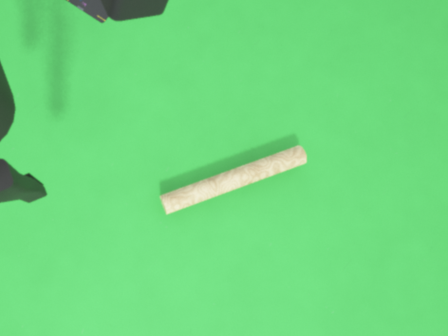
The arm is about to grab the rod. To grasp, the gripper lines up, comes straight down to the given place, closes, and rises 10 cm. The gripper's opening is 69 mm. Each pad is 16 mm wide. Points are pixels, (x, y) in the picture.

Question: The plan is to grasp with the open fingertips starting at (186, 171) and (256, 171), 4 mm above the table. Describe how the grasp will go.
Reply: A finger hits the rod on the way in.
